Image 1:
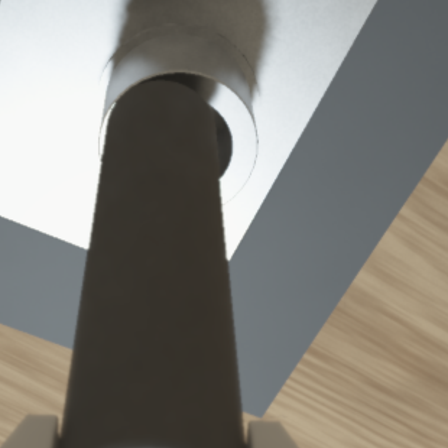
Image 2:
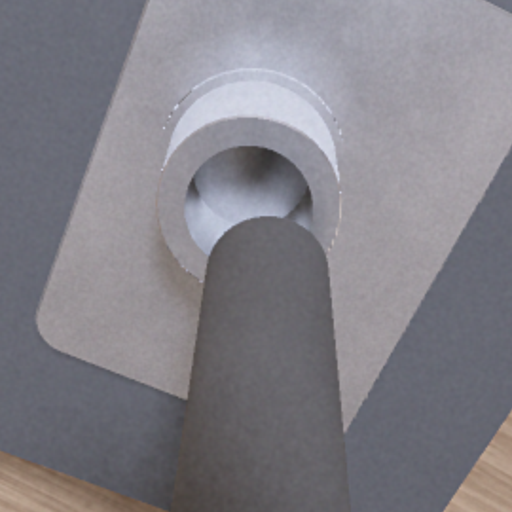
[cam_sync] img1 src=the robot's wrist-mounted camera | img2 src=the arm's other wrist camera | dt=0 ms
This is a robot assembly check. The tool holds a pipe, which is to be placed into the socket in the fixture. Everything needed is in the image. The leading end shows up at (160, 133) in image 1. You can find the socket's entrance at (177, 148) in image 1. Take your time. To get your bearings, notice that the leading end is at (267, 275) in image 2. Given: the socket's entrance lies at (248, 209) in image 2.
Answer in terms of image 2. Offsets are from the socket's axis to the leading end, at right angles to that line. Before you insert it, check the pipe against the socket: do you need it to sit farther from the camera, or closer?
Closer
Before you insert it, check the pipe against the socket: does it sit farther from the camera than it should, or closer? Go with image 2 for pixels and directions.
Farther
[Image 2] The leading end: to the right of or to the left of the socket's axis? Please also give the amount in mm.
right, 4.2 mm
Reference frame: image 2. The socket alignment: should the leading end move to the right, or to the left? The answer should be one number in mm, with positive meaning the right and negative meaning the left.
-4.2
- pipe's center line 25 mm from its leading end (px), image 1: (159, 187)
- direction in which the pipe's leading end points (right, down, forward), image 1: [0.03, -0.56, 0.83]
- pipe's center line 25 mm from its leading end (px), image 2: (265, 335)
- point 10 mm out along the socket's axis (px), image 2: (247, 229)
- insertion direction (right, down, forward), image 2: [0.03, -0.56, 0.83]
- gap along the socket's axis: 11.5 mm
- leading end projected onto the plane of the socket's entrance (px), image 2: (268, 251)
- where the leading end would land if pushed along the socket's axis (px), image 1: (161, 112)
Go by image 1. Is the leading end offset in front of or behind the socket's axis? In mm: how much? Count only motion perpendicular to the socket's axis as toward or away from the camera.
in front, 8.4 mm
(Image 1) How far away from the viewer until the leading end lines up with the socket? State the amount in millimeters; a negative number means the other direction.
8.4
